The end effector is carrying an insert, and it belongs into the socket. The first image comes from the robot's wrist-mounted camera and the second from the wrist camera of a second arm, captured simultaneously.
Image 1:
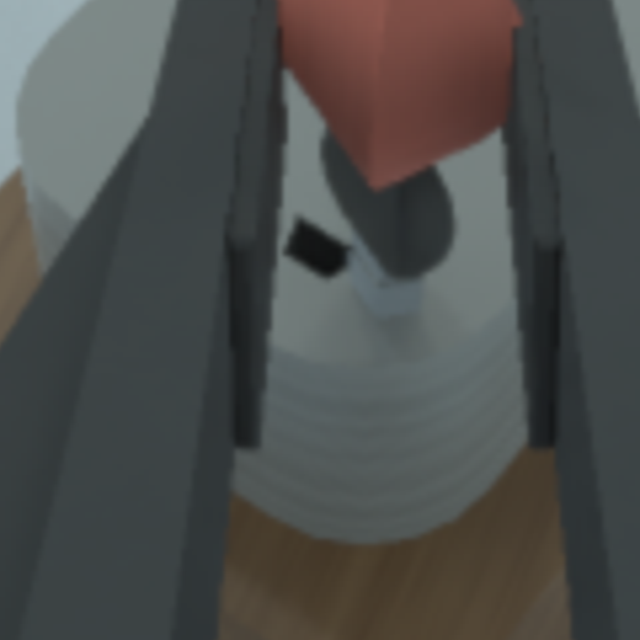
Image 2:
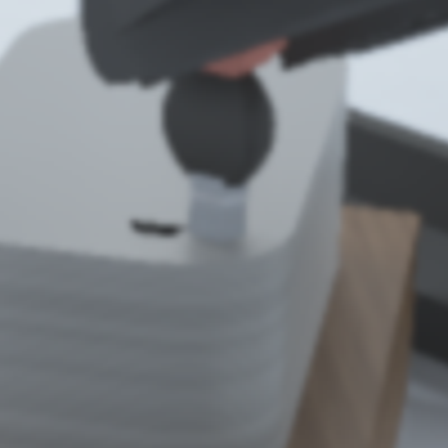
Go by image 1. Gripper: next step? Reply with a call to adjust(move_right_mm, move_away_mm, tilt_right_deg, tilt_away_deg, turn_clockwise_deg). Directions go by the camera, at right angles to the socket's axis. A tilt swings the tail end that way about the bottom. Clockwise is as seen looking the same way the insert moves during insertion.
adjust(-3.6, 2.9, -2, -2, -23)
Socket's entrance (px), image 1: (318, 251)
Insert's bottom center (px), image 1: (381, 291)
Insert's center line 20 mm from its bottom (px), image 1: (394, 70)
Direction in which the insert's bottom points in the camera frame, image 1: [-0.04, 0.64, 0.77]
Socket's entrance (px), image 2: (156, 229)
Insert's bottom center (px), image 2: (212, 234)
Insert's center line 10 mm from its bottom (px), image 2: (218, 118)
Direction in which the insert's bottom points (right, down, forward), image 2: [-0.02, 0.97, 0.22]
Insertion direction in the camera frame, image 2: [0.00, 0.96, 0.27]
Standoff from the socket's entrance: 0 mm
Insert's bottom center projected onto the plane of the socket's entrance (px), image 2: (211, 236)
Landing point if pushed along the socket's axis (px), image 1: (381, 293)
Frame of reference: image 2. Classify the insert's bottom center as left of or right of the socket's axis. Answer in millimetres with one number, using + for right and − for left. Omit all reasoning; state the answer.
5
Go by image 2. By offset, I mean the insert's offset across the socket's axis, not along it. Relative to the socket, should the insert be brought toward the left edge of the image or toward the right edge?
It should be brought toward the left edge.
